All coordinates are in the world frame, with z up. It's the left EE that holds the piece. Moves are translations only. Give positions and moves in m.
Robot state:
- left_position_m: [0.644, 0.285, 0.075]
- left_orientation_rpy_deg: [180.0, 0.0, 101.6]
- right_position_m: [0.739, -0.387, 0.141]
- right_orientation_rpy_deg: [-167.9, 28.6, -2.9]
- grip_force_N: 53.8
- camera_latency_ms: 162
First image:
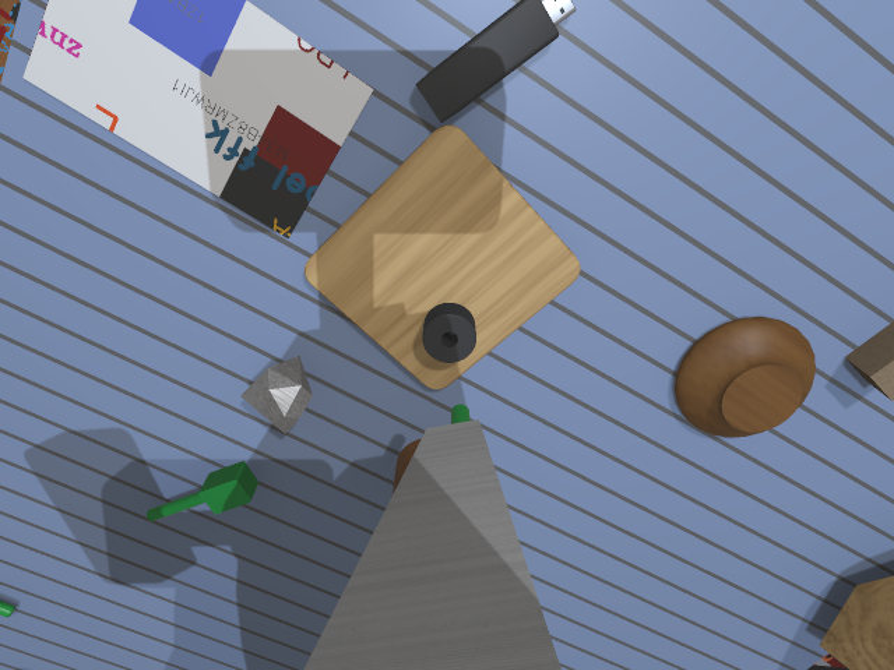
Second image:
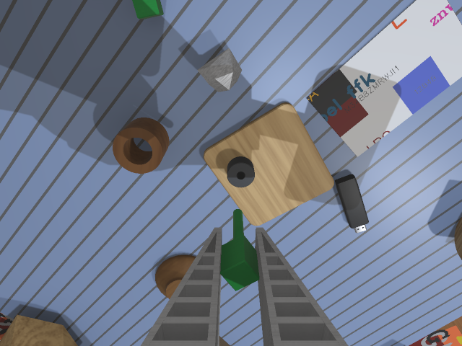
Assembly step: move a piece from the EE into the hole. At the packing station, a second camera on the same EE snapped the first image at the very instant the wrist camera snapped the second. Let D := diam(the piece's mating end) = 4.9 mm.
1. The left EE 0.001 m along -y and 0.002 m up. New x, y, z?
[0.644, 0.284, 0.077]
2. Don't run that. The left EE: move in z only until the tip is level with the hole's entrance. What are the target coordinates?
[0.644, 0.285, 0.036]
